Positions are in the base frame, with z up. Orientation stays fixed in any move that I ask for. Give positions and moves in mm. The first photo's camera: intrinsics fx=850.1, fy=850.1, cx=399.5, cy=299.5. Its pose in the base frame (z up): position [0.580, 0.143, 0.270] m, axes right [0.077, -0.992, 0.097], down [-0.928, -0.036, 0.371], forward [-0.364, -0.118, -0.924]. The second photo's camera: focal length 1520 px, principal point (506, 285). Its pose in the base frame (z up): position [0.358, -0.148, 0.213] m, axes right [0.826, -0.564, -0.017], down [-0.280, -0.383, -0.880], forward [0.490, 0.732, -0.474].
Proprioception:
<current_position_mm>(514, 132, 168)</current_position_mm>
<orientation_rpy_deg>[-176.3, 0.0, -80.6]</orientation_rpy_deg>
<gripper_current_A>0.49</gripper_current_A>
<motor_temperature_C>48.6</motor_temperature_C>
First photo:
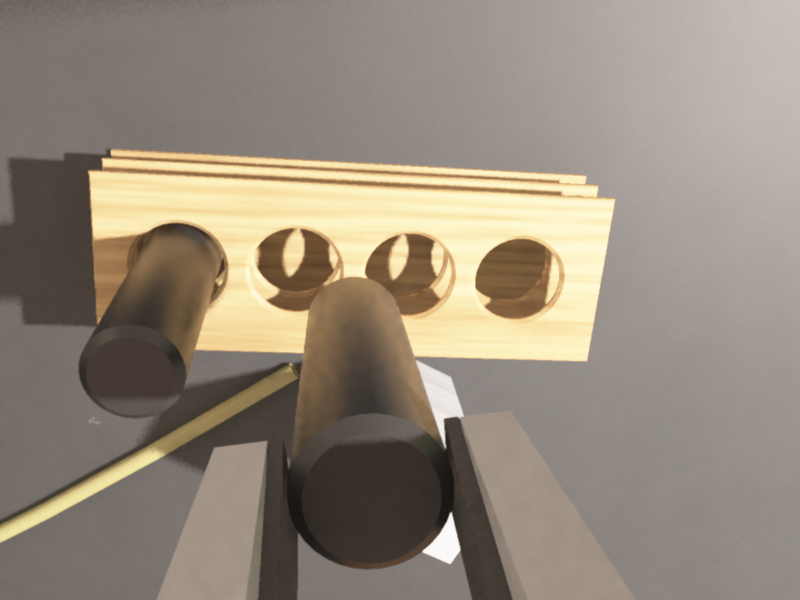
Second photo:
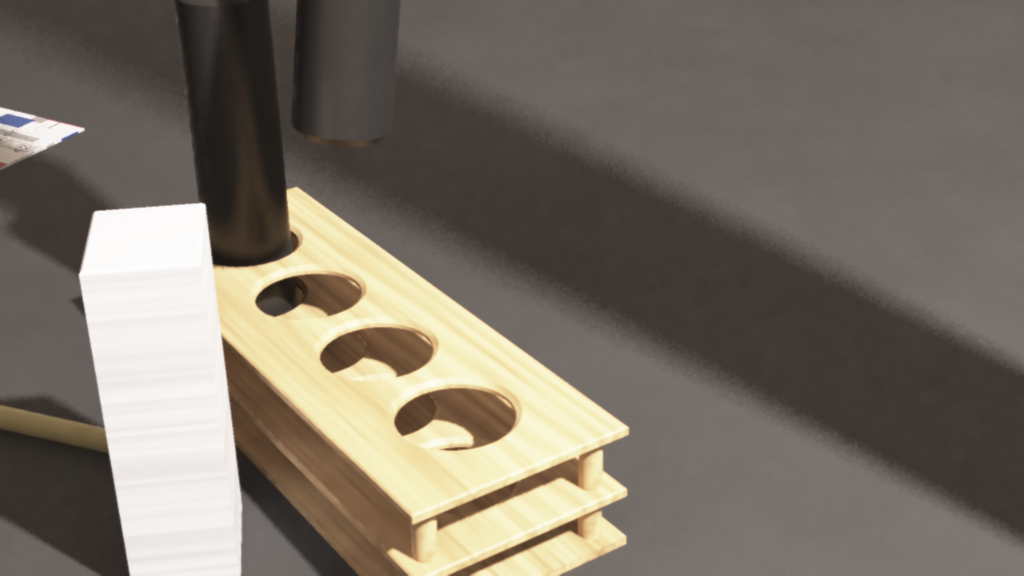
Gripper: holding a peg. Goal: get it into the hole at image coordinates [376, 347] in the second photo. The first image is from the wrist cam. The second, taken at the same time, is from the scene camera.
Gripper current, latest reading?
0.49 A
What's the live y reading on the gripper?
132 mm
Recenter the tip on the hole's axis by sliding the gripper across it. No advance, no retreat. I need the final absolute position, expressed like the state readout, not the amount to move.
(510, 114, 168)
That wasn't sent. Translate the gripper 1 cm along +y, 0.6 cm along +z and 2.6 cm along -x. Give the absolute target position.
(488, 142, 174)
